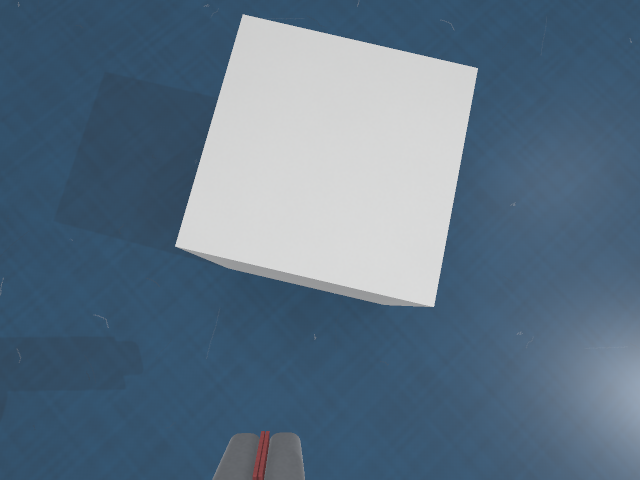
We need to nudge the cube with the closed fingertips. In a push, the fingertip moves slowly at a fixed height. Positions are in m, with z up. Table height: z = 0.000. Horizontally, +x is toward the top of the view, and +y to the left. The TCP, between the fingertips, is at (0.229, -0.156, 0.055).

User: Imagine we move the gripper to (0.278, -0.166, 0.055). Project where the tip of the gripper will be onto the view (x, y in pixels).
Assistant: (307, 242)

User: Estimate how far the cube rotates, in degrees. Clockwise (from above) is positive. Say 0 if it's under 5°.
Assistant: 0

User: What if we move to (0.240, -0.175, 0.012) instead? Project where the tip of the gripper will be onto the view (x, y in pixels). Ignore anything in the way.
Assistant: (334, 371)

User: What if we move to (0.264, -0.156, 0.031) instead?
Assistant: (276, 297)

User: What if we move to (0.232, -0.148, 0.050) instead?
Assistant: (235, 431)

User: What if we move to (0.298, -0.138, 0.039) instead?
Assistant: (214, 181)

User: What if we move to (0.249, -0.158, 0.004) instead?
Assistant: (287, 342)

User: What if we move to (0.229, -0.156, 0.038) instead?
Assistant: (272, 429)

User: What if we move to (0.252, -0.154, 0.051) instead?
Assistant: (259, 348)
